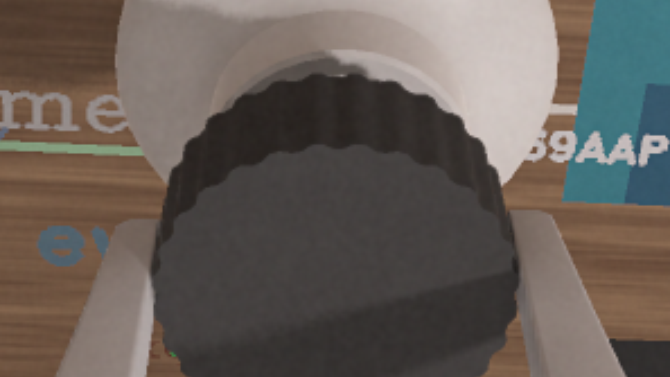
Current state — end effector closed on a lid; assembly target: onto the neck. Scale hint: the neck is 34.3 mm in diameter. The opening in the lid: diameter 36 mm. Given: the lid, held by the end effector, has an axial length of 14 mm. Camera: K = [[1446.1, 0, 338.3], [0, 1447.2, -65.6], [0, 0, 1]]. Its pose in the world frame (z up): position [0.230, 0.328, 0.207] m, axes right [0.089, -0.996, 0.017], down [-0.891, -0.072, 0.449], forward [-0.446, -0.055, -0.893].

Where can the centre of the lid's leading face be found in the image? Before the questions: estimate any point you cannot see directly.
(333, 218)
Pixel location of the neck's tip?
(340, 167)
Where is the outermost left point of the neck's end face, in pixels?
(210, 171)
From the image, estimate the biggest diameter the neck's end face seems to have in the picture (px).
258 px
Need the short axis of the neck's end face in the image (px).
211 px
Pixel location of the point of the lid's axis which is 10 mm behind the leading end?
(335, 272)
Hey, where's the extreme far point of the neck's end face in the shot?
(342, 269)
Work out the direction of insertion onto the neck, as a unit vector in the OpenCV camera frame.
[-0.02, -0.45, 0.89]
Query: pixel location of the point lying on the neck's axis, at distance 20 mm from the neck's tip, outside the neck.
(343, 271)
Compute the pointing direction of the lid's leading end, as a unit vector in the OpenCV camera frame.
[-0.02, -0.44, 0.90]
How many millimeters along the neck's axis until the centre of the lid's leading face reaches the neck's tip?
11 mm
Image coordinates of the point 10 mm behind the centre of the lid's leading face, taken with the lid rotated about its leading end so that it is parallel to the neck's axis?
(335, 273)
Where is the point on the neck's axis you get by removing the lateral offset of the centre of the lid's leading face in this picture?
(341, 220)
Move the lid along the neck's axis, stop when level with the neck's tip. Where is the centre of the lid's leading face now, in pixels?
(332, 165)
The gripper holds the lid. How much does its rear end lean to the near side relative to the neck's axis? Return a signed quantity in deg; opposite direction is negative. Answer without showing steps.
0.8
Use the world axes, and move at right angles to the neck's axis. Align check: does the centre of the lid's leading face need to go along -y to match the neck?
yes
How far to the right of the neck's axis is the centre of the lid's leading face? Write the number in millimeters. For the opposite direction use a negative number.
-1
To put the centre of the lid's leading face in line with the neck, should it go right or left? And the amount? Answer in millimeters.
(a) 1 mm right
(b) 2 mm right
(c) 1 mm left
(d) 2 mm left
a
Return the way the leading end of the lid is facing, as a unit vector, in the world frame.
[-0.01, 0.00, -1.00]
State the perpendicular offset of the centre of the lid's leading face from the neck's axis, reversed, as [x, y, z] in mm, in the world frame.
[-0.2, -1.0, 0.0]
